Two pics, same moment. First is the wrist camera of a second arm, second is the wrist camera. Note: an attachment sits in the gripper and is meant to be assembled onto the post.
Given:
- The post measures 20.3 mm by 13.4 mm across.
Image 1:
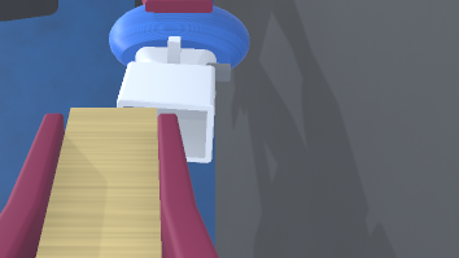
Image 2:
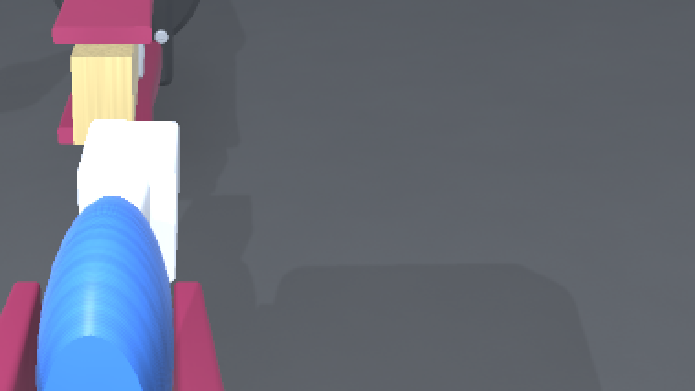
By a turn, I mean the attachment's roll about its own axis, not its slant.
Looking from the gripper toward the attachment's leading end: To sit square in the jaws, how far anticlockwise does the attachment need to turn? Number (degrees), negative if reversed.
-0.2
